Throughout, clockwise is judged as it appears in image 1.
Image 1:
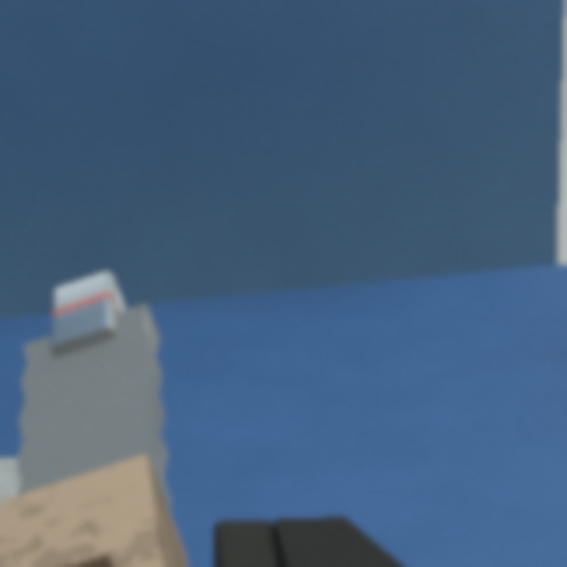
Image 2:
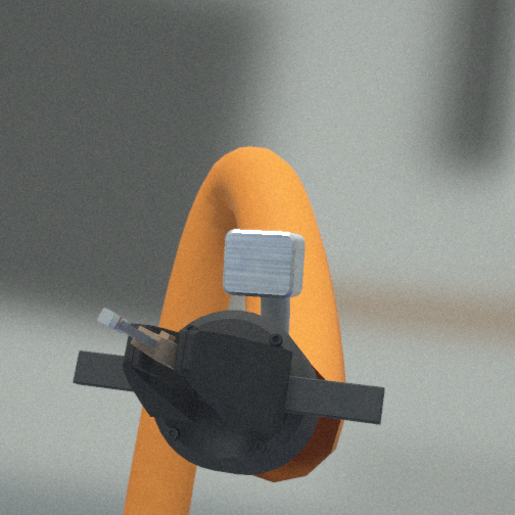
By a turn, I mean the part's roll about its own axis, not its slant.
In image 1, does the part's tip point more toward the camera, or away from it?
away

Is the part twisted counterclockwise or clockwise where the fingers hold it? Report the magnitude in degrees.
19.0° counterclockwise
